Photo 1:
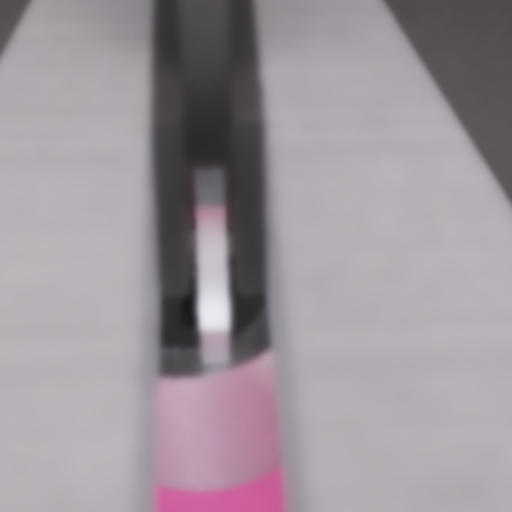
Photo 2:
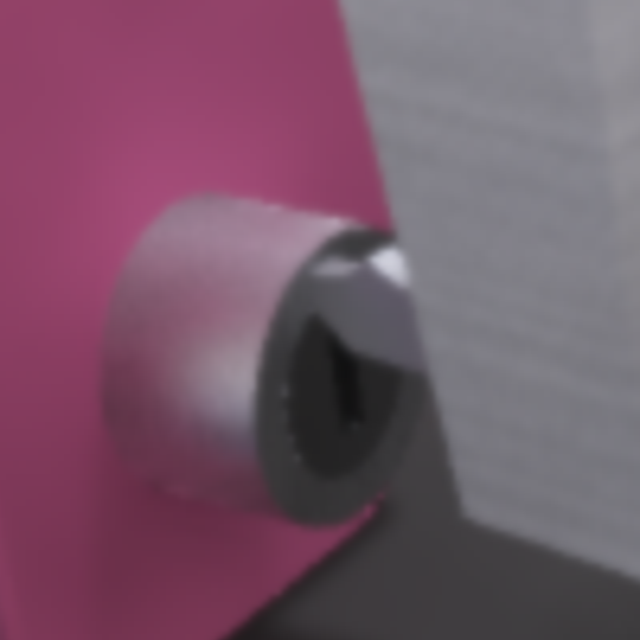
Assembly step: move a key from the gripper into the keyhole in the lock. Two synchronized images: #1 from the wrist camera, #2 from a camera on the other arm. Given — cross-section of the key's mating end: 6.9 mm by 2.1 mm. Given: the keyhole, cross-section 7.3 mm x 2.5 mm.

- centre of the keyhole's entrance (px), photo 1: (194, 299)
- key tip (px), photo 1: (215, 354)
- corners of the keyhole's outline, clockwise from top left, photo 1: (180, 274), (208, 271), (210, 326), (180, 329)
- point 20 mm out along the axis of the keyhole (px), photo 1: (159, 101)
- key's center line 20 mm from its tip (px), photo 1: (208, 144)
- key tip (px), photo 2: (320, 281)
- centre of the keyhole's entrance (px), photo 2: (345, 379)
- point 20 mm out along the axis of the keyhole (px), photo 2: (617, 443)
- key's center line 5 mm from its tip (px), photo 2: (382, 300)
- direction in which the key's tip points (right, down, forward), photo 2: [-0.82, -0.32, 0.48]
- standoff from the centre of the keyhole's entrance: 0.3 mm
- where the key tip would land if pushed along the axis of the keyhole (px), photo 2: (316, 280)
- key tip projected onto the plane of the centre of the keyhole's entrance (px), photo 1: (216, 357)

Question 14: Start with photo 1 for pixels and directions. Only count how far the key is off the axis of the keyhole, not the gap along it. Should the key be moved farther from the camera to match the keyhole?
Yes

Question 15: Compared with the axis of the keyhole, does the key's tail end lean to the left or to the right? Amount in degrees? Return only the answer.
6 degrees right

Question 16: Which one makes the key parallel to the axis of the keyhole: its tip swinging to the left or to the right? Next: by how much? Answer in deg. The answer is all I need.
6 degrees right

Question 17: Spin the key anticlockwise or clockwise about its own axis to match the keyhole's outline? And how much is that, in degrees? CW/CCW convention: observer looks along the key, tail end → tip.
0 degrees

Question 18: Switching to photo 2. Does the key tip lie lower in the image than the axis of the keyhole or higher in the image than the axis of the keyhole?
higher

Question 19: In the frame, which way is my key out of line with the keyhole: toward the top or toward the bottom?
top
